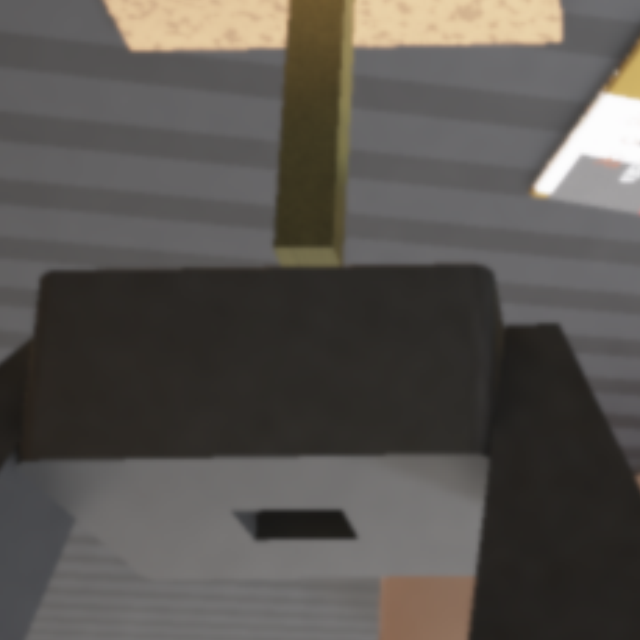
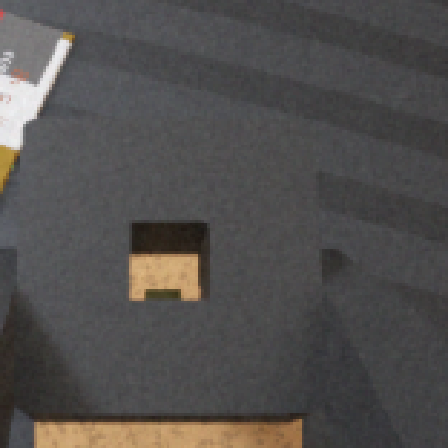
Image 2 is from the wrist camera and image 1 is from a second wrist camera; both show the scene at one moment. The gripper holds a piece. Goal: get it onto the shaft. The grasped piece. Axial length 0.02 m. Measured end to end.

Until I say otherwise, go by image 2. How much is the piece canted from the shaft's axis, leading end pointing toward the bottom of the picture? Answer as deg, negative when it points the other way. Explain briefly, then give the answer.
Leading end at (164, 289)
10 mm back along its center line: (167, 275)
If it were straight, that would be at (167, 274)
The difference has a component of 0.3 px toward the bottom of the picture
At about 6.29 px/mm, that's 0.3 / 6.29 = 0.0 mm
Its tail end leans asin(0.0 / 10) = 0° that way
So: 0
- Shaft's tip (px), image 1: (308, 260)
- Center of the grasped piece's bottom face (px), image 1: (306, 353)
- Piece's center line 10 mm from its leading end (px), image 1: (301, 438)
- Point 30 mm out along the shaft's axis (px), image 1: (294, 518)
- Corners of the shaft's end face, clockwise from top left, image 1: (272, 248), (332, 247), (343, 272), (285, 273)
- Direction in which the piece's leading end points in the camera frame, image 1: [-0.01, -0.94, 0.34]
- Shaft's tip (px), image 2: (163, 306)
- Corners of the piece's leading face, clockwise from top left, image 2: (34, 162), (290, 164), (299, 423), (28, 423)
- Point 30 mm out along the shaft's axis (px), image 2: (171, 265)
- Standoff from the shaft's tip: 10.9 mm
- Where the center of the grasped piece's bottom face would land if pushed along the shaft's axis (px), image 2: (162, 302)
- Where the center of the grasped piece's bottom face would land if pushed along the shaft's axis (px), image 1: (311, 263)
